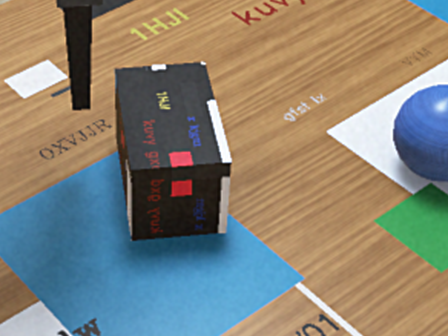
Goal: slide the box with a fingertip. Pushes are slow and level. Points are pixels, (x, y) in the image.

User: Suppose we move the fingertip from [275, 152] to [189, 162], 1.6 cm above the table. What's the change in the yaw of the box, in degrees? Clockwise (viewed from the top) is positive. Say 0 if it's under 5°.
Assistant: 0
